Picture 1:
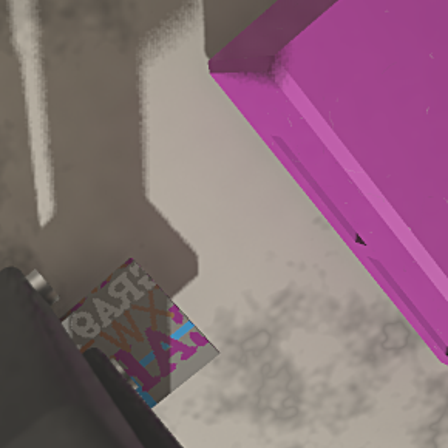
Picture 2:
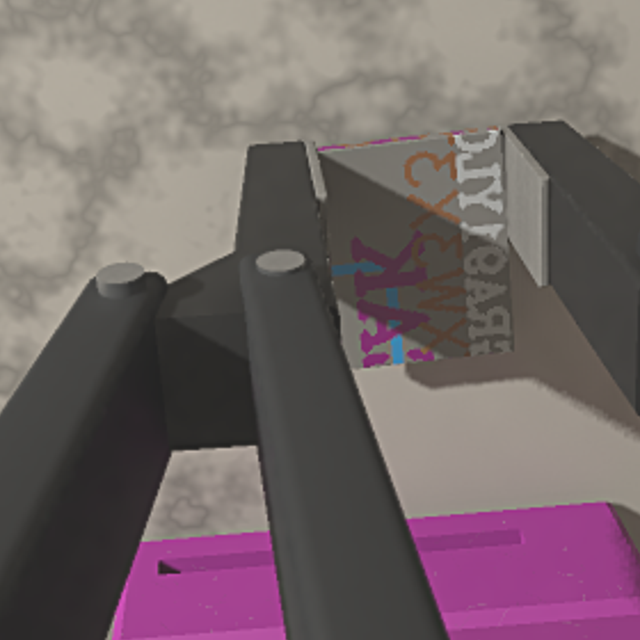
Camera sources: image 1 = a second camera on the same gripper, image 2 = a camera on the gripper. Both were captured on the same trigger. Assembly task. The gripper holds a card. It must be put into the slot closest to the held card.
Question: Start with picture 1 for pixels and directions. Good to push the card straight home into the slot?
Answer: Yes. It's lined up and straight, so slide it straight in.
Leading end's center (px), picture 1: (176, 305)
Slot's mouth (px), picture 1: (319, 191)
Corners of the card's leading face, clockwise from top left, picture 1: (131, 256), (134, 259), (220, 353), (215, 348)
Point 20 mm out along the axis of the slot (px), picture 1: (223, 268)
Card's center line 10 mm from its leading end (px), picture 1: (132, 341)
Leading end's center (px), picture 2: (426, 358)
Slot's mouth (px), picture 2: (437, 543)
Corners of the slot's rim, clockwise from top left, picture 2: (350, 543), (520, 528), (526, 543), (352, 558)
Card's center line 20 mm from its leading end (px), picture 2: (414, 223)
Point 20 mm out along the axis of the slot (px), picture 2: (430, 423)
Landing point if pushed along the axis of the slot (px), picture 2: (436, 541)
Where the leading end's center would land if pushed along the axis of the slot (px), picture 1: (317, 190)
